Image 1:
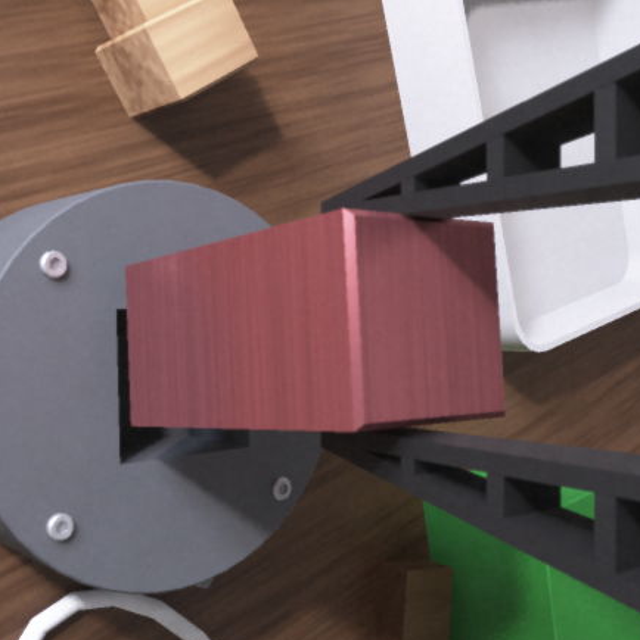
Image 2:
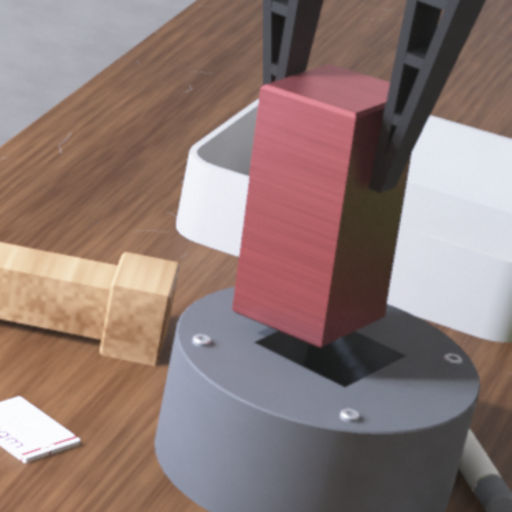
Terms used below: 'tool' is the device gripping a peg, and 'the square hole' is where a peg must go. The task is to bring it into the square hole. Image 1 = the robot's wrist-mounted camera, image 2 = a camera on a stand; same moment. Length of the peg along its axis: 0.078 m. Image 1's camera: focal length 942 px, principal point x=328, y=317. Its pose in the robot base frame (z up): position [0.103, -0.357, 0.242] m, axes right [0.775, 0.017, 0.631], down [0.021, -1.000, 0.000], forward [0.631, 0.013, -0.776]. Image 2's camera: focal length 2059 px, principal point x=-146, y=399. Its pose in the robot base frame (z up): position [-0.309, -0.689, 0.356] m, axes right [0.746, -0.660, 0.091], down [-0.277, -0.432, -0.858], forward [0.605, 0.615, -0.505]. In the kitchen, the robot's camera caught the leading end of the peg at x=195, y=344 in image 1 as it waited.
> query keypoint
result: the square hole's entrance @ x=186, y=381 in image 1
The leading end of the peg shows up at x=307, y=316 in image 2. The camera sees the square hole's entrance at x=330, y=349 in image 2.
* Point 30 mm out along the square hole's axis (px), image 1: x=257, y=388
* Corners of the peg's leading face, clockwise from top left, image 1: x=127, y=272, x=251, y=276, x=256, y=411, x=133, y=420
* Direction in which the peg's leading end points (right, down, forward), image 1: [-0.62, 0.08, 0.78]
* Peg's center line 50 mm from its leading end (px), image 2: x=328, y=173
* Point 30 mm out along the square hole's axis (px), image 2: x=349, y=267
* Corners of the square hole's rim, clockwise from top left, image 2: x=253, y=342, x=316, y=312, x=406, y=355, x=345, y=387
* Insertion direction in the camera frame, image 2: [-0.09, 0.86, 0.51]
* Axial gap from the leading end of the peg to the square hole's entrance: 8.7 mm
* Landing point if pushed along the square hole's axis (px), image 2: x=302, y=339
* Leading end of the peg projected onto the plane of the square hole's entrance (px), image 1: x=176, y=343
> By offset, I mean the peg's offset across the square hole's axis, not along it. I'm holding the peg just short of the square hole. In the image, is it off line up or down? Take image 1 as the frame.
up
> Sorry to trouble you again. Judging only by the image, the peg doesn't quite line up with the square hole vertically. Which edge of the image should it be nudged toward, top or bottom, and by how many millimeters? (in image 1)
Bottom, 8.9 mm
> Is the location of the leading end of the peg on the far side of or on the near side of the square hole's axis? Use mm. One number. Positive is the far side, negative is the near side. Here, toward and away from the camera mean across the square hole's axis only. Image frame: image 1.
-3.6
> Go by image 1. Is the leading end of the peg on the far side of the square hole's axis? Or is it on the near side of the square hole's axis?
Near side
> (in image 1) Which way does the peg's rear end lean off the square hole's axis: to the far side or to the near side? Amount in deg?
Near side, 1 degree
